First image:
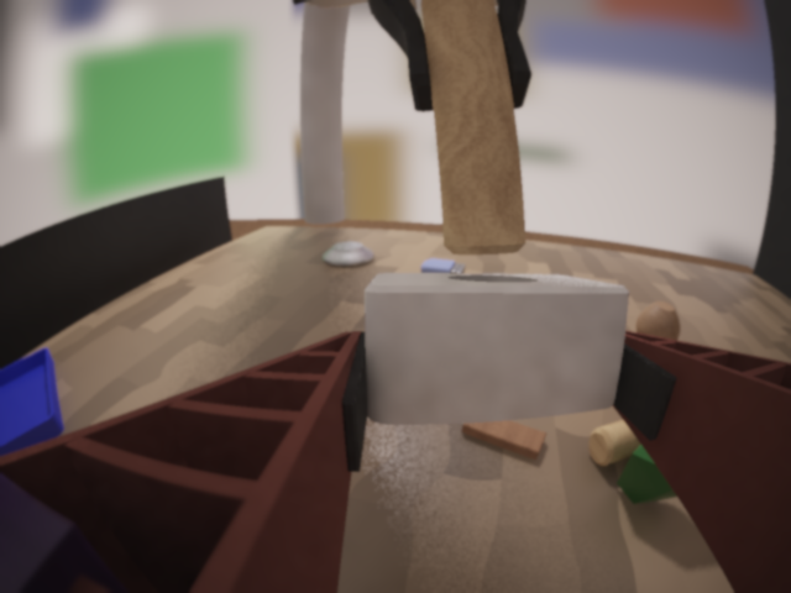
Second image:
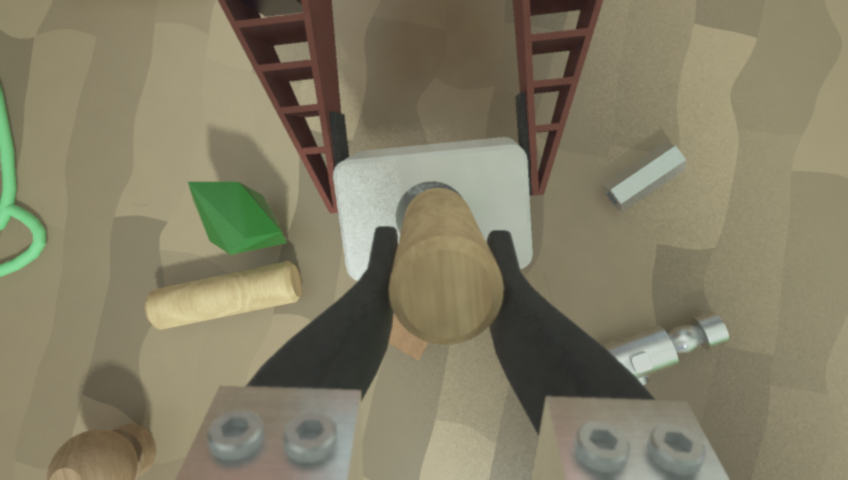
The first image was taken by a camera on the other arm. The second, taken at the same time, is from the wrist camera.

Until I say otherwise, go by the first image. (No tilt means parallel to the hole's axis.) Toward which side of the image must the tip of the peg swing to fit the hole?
Left

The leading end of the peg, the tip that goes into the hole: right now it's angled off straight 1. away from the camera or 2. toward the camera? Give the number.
1

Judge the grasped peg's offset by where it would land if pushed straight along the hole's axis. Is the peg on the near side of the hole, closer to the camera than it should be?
Yes

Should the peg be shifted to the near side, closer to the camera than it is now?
No

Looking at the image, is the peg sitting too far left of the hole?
Yes

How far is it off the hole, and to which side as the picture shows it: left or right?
2.0 mm to the left

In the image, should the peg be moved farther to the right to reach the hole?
Yes
